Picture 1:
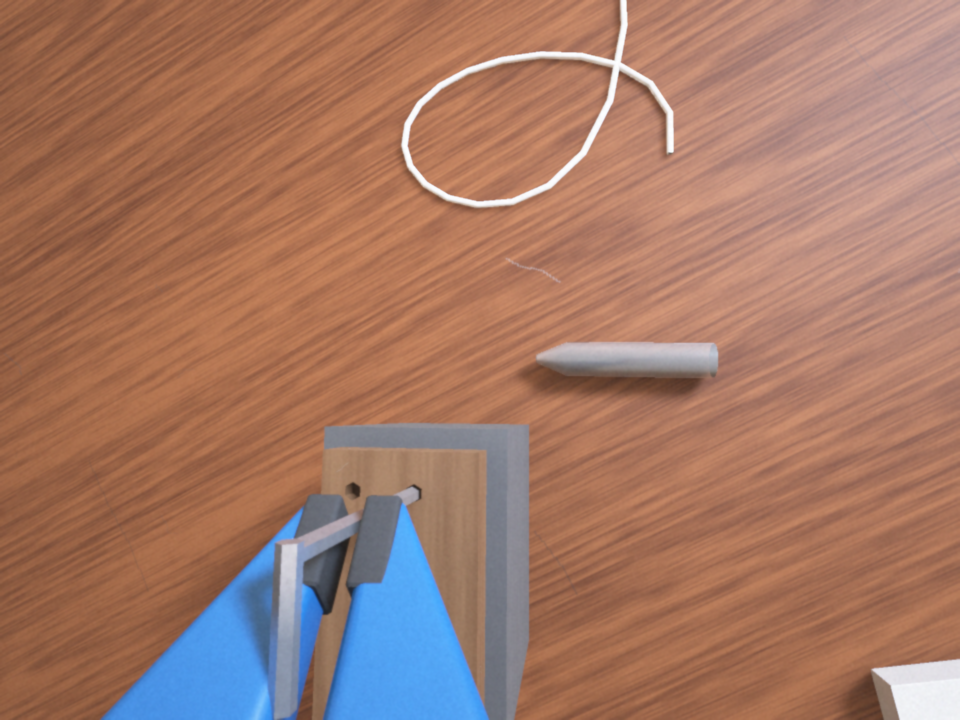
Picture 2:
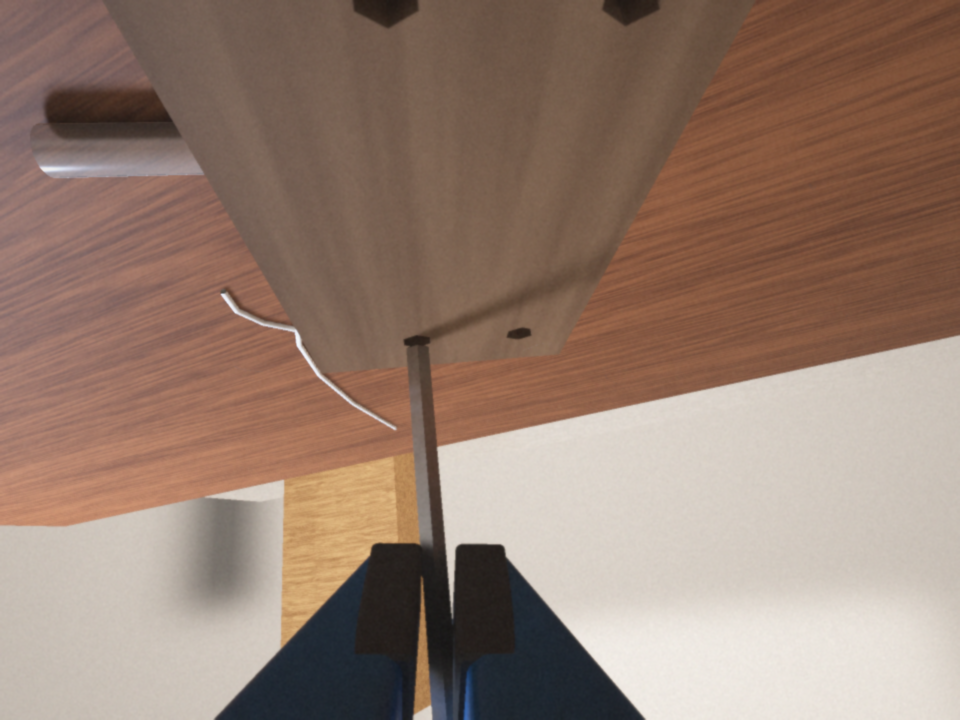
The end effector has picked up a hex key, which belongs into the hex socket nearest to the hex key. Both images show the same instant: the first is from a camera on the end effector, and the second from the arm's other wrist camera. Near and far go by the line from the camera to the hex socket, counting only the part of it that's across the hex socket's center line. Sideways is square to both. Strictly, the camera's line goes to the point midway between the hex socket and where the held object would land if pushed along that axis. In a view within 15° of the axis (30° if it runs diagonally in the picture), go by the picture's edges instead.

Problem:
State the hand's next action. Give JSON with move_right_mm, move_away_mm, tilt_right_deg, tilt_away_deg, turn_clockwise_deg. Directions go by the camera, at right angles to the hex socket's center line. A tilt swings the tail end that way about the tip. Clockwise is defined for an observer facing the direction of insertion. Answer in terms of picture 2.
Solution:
{"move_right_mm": 0.0, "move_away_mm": 0.1, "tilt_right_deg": 0, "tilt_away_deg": 0, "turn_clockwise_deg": 0}
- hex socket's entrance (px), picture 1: (413, 493)
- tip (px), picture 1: (412, 494)
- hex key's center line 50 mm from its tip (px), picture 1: (324, 538)
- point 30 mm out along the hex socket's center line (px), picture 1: (371, 514)
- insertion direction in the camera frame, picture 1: [0.17, 0.10, 0.98]
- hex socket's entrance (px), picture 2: (417, 341)
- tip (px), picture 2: (417, 348)
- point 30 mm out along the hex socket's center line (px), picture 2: (432, 533)
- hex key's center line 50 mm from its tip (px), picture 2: (445, 709)
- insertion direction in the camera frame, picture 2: [-0.11, -0.92, 0.36]
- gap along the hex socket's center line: 1.4 mm
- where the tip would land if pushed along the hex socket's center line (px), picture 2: (417, 341)
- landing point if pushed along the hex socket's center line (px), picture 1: (413, 493)
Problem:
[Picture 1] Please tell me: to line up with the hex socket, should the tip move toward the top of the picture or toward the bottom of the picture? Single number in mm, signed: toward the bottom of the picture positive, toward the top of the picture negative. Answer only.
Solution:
-0.1
